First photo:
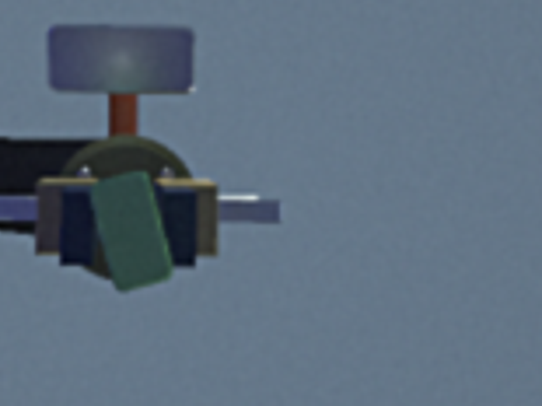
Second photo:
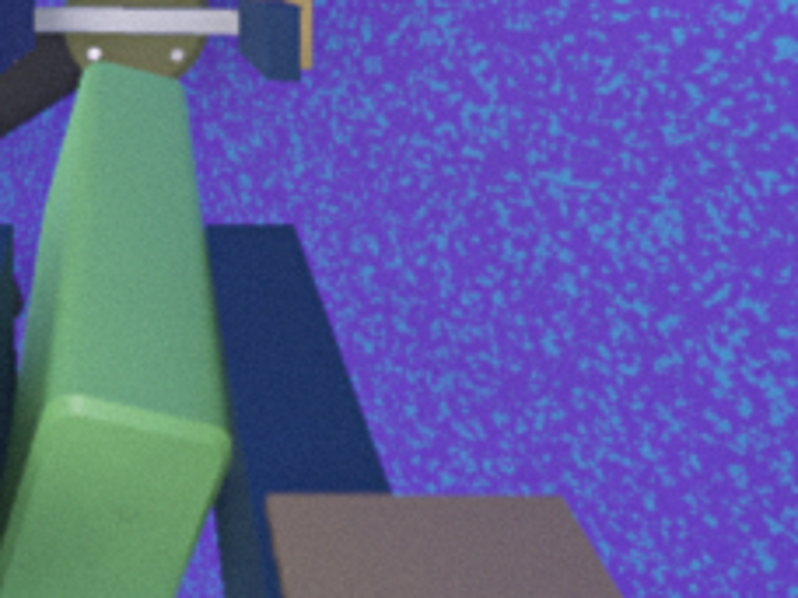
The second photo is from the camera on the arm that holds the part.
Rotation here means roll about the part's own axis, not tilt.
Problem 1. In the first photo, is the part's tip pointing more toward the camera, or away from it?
Toward
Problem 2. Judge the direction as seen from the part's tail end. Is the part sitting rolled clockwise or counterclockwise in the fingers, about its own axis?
Clockwise
